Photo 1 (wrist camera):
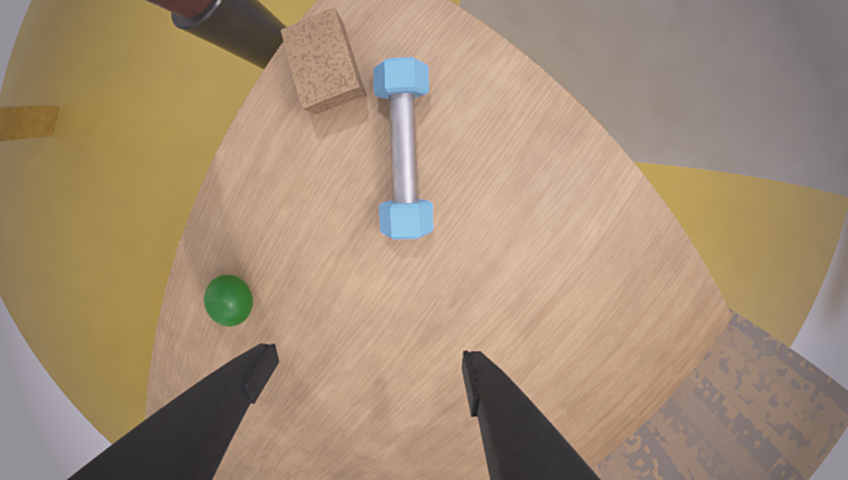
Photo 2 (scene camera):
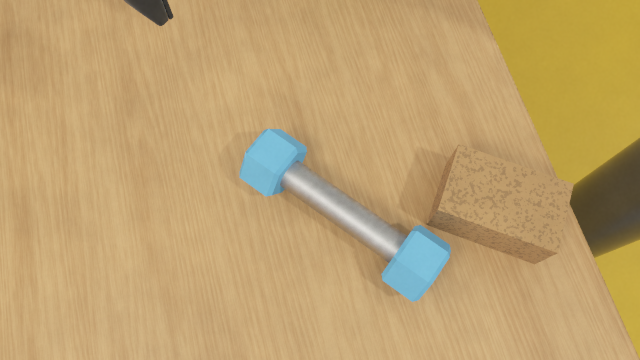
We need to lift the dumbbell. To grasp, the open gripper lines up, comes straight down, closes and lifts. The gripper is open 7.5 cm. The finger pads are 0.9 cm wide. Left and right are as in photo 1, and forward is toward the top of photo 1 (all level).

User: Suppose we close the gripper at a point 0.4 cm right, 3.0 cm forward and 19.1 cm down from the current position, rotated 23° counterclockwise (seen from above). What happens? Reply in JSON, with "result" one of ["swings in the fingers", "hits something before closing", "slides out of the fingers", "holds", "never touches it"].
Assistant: {"result": "slides out of the fingers"}
